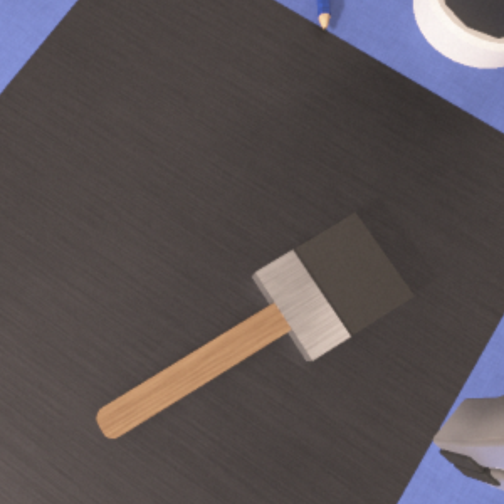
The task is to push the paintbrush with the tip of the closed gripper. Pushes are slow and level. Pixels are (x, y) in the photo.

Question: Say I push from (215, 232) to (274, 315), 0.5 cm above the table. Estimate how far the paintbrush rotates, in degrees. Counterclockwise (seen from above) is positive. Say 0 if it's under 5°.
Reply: 0
